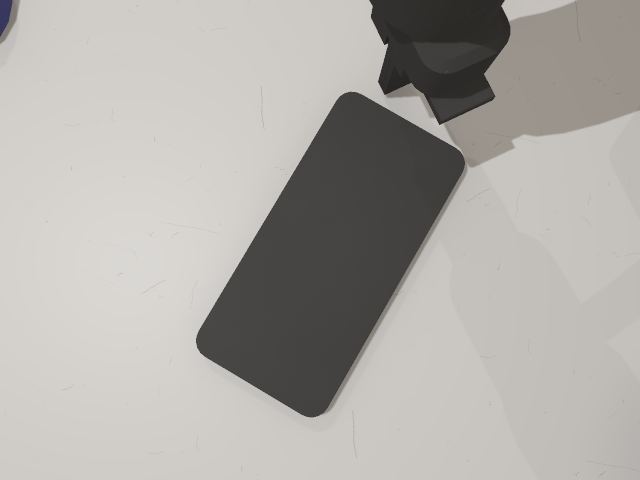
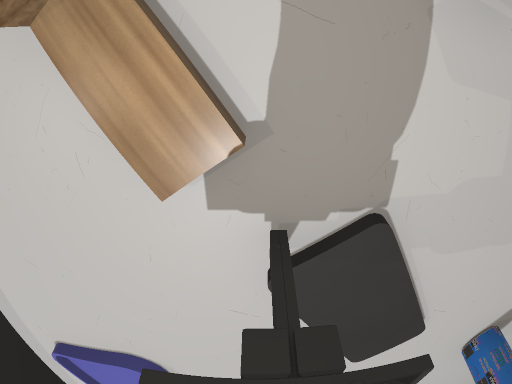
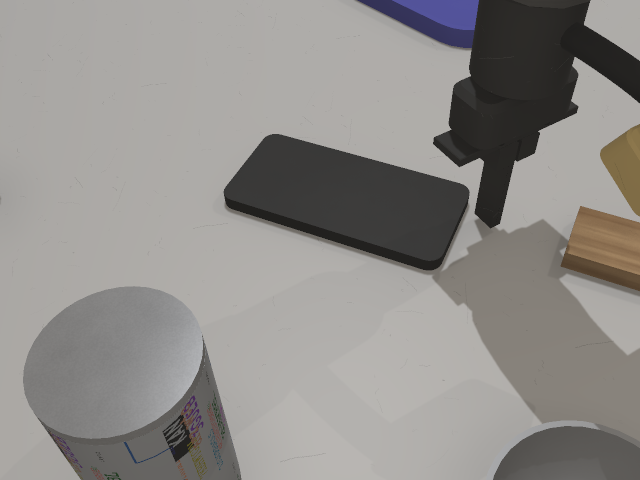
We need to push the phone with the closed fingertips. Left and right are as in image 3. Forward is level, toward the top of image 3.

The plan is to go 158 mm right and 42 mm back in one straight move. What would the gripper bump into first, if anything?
The stepped block
